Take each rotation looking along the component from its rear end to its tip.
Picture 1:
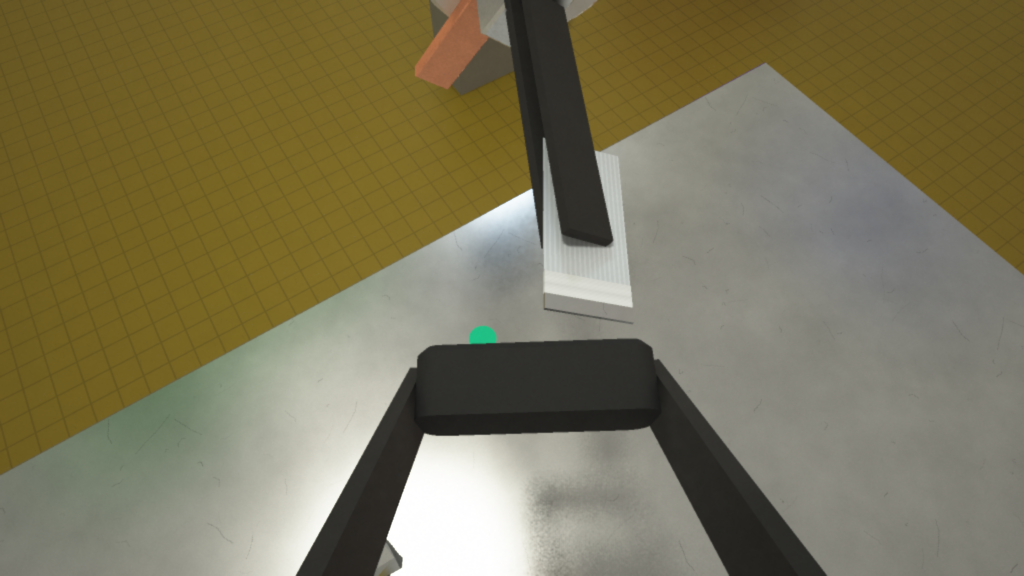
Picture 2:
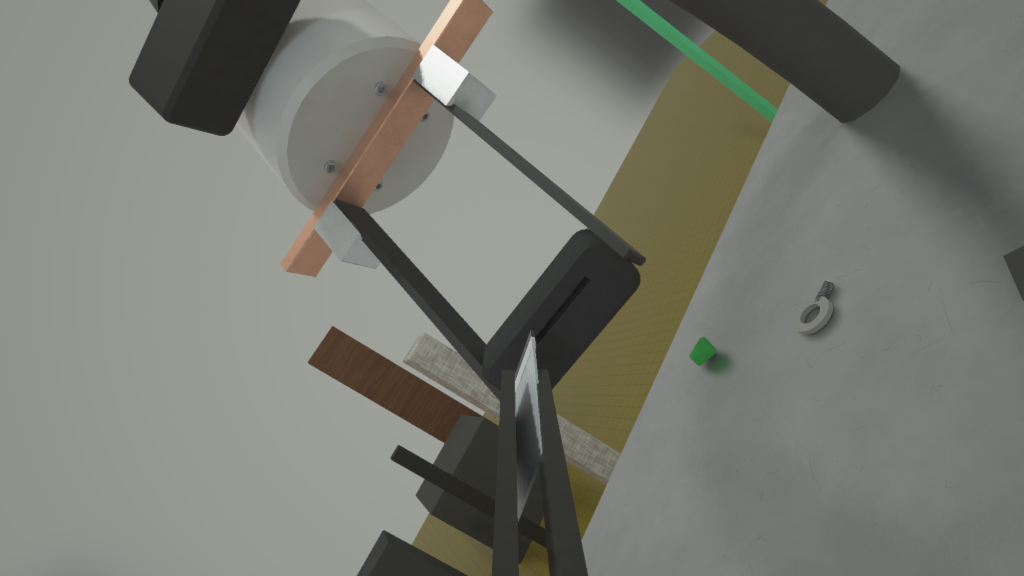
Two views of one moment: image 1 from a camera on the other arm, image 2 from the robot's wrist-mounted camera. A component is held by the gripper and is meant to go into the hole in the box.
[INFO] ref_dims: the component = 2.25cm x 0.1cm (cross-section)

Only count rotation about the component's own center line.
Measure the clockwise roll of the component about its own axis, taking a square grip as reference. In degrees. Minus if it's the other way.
18
